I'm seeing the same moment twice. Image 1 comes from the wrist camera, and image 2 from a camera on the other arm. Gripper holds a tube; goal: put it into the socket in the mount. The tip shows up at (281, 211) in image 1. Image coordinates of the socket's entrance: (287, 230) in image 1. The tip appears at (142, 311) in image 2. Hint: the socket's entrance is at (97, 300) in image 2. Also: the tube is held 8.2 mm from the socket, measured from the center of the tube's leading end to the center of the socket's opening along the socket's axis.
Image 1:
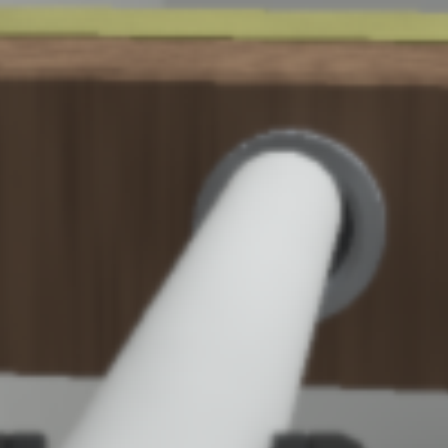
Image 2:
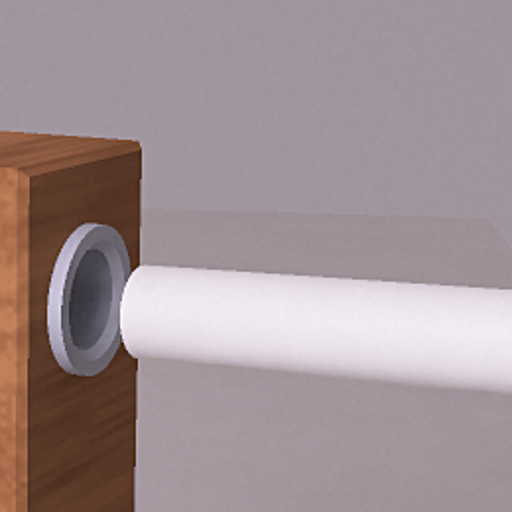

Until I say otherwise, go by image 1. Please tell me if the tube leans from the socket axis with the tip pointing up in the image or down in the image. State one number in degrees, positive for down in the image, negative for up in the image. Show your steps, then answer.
Tip at (281, 211)
50 mm back along its center line: (240, 306)
If it were straight, that would be at (210, 322)
The difference has a component of 17.3 px up in the image
At about 12.48 px/mm, that's 17.3 / 12.48 = 1.4 mm
Its rear end leans asin(1.4 / 50) = 2° that way, so its tip points down in the image
Answer: 2
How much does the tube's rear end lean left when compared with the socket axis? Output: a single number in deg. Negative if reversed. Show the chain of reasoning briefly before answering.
Tip at (281, 211)
50 mm back along its center line: (240, 306)
If it were straight, that would be at (210, 322)
The difference has a component of 30.3 px right
At about 12.61 px/mm, that's 30.3 / 12.61 = 2.4 mm
Its rear end leans asin(2.4 / 50) = 3° that way, so its tip points left
Answer: -3
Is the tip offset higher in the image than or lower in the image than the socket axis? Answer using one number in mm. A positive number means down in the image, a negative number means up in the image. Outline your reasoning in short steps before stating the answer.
Tip at (281, 211), socket at (287, 230)
Gap along the axis ≈ 8.2 mm
Pushed straight in, it lands at (290, 197)
Its miss has a component of 33.3 px up in the image
Scale that way ≈ 9.6 px/mm
Offset = 33.3 / 9.6 = 3.5 mm
Answer: -3.5
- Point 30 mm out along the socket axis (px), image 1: (252, 291)
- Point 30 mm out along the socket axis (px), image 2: (315, 328)
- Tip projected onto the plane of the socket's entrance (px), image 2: (85, 304)
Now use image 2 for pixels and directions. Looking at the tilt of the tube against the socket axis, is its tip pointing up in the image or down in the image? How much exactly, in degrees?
Down, 2 deg
